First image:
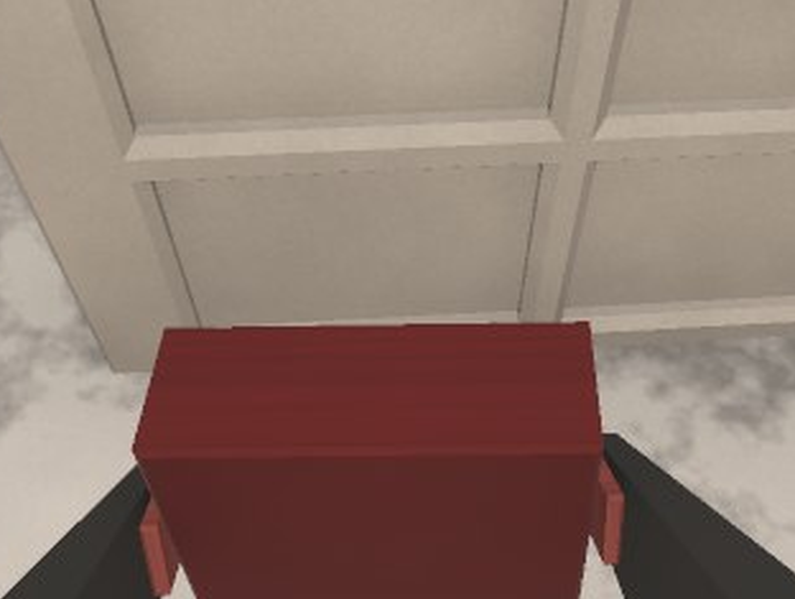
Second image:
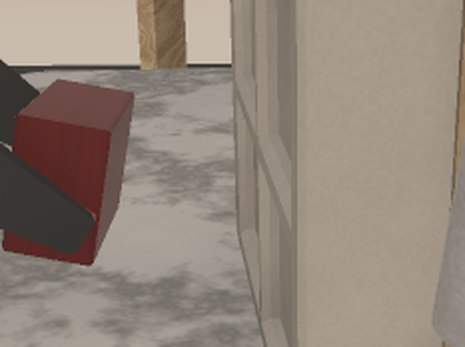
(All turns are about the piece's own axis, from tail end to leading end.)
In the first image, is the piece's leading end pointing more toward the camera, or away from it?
Away
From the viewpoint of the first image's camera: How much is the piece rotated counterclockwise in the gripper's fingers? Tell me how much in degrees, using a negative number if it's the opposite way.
2
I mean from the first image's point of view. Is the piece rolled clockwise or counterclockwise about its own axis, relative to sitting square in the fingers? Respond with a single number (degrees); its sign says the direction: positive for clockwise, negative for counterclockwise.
-2
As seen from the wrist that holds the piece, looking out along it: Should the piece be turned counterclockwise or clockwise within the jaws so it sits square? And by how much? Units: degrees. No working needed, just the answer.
Clockwise, 2°
